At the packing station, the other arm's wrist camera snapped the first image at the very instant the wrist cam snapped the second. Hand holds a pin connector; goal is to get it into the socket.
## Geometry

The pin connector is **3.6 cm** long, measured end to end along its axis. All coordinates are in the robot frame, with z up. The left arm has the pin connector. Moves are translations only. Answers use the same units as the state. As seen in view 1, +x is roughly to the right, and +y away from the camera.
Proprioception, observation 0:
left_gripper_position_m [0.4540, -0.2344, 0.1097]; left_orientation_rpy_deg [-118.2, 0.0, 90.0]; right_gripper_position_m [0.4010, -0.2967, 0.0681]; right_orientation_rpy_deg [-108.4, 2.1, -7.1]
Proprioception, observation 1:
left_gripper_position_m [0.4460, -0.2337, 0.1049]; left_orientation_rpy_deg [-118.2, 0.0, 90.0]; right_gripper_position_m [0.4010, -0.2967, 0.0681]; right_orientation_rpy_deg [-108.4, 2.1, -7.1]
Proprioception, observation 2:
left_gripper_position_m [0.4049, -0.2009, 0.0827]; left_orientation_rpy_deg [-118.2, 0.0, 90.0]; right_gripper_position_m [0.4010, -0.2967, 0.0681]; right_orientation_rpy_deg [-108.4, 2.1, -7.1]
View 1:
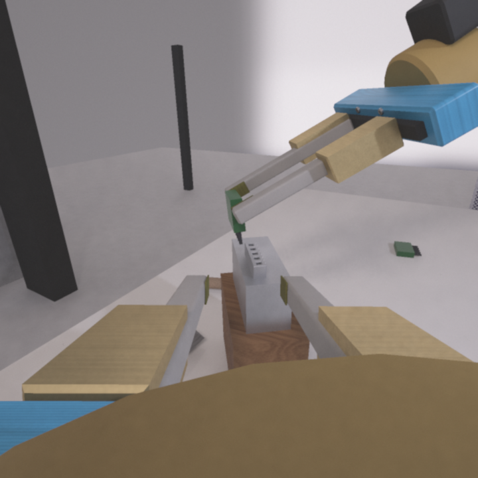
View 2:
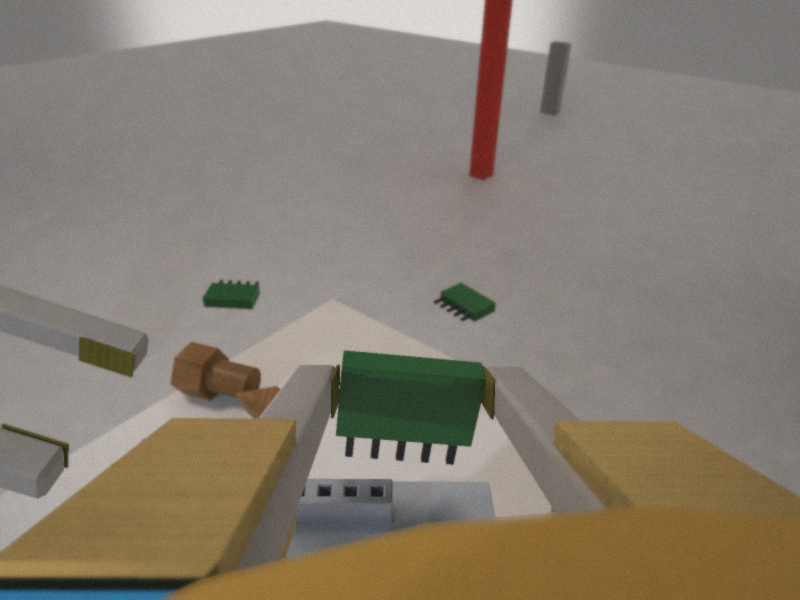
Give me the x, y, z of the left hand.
[0.4049, -0.2009, 0.0827]
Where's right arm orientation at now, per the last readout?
[-108.4, 2.1, -7.1]
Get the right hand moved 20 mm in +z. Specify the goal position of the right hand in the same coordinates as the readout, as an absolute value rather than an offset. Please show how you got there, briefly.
Now at [0.4010, -0.2967, 0.0681]
Move by [0.0000, 0.0000, 0.0200]
x: 0.4010 + 0.0000 = 0.4010
y: -0.2967 + 0.0000 = -0.2967
z: 0.0681 + 0.0200 = 0.0881
=> [0.4010, -0.2967, 0.0881]
